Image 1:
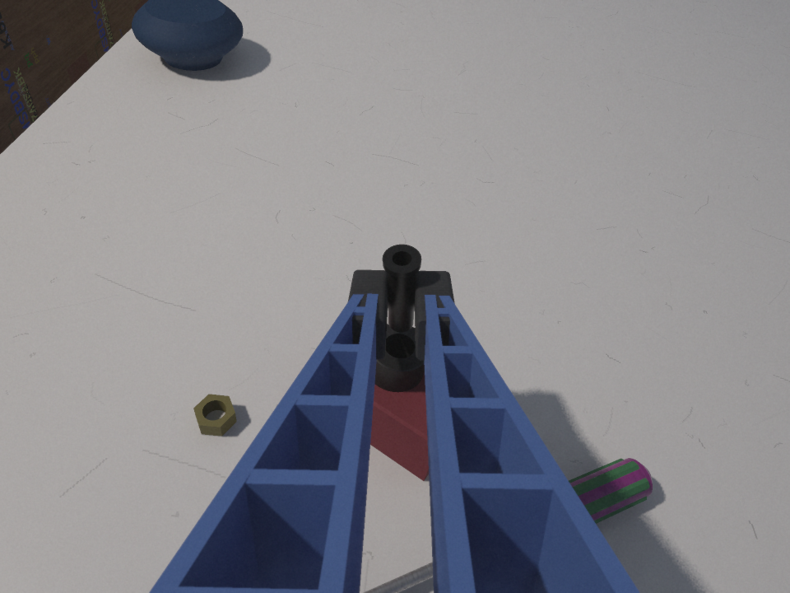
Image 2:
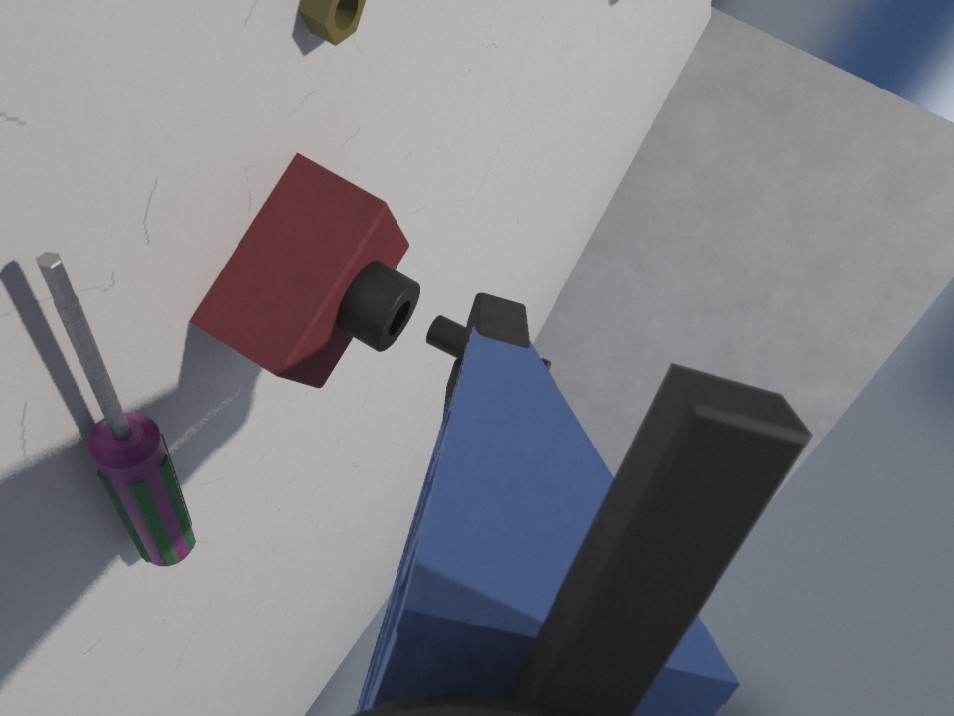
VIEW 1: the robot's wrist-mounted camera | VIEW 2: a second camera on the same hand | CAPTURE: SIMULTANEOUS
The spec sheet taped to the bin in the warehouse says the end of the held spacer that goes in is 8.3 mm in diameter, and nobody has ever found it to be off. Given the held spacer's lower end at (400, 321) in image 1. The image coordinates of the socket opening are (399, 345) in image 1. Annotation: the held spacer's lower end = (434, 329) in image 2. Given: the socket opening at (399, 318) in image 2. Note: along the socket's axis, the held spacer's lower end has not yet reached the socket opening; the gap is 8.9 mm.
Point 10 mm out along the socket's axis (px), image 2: (432, 337)
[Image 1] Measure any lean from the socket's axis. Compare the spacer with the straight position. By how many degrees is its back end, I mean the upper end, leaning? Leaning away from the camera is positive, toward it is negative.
-5°
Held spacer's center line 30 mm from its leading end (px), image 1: (401, 260)
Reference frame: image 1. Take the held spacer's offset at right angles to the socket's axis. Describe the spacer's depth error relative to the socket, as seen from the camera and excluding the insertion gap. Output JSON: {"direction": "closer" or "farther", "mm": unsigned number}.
{"direction": "farther", "mm": 2.8}
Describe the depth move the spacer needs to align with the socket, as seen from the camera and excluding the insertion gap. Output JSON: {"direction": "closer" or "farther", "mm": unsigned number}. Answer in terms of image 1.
{"direction": "closer", "mm": 2.8}
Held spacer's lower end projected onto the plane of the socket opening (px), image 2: (405, 312)
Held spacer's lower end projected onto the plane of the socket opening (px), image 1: (397, 338)
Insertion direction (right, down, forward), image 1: [-0.12, 0.67, 0.73]
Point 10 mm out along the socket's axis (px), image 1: (403, 327)
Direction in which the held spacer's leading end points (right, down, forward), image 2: [-0.87, -0.43, 0.25]
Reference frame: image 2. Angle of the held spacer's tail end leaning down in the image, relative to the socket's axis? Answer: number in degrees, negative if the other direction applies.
-4
